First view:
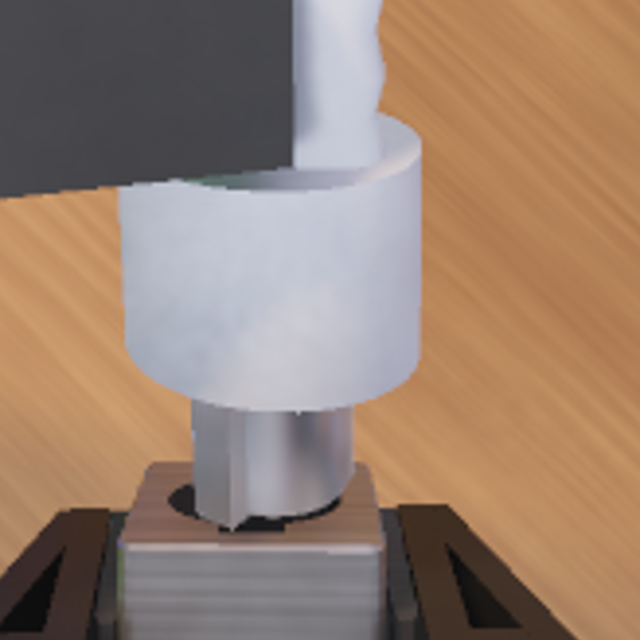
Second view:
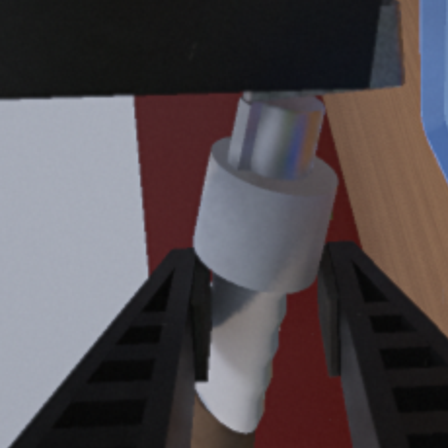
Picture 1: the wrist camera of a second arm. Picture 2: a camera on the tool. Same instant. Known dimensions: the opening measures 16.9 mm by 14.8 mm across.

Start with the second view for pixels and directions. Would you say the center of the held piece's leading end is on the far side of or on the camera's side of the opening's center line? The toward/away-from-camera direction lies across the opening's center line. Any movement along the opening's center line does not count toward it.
far side
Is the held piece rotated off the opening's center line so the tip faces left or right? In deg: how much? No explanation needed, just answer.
right, 17°
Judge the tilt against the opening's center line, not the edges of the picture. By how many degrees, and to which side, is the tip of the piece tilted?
17° to the right
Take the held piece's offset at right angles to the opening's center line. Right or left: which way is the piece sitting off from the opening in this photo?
left
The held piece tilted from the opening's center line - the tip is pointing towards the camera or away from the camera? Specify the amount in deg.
away, 1°
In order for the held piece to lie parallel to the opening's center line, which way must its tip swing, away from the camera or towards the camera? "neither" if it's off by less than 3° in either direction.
neither
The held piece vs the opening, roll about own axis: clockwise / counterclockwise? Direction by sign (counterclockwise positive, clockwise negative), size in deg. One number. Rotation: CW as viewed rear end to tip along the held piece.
-32
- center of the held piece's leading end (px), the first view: (273, 472)
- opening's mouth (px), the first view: (254, 498)
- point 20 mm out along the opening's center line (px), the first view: (251, 263)
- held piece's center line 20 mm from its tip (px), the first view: (268, 246)
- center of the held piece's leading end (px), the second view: (288, 98)
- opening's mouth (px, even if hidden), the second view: (319, 76)
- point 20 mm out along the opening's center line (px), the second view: (329, 189)
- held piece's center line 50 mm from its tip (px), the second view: (232, 359)
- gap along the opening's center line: 0.37 cm
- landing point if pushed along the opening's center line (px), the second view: (286, 77)
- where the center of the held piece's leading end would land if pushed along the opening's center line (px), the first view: (273, 518)
